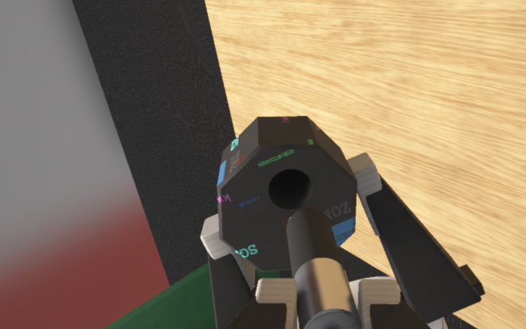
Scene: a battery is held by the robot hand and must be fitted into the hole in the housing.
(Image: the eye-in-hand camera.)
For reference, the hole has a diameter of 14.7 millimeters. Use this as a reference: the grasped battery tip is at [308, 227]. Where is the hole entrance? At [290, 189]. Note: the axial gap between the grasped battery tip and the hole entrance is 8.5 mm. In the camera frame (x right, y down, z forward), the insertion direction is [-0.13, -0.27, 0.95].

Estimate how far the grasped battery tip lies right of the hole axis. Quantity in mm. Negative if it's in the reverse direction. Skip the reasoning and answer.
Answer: 3.4

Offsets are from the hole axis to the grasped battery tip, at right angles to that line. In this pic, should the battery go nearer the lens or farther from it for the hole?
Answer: Nearer

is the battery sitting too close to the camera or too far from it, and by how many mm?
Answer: too far from the camera, 10.4 mm

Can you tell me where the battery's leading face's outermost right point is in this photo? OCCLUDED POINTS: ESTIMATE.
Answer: [330, 222]

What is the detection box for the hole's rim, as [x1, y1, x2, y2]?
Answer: [268, 169, 312, 209]

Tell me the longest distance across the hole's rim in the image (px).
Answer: 44 px

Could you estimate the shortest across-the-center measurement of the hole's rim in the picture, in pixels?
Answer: 40 px

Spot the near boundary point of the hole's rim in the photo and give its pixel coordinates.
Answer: [286, 169]

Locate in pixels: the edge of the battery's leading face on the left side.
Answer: [286, 232]

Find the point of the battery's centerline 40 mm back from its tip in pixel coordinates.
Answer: [326, 307]

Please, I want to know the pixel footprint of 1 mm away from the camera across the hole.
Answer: 2.8

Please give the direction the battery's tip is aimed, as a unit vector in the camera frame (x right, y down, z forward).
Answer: [-0.13, -0.27, 0.95]

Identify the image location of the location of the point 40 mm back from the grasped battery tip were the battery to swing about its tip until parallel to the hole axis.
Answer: [326, 307]

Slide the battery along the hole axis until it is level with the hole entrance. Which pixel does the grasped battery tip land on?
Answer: [305, 215]
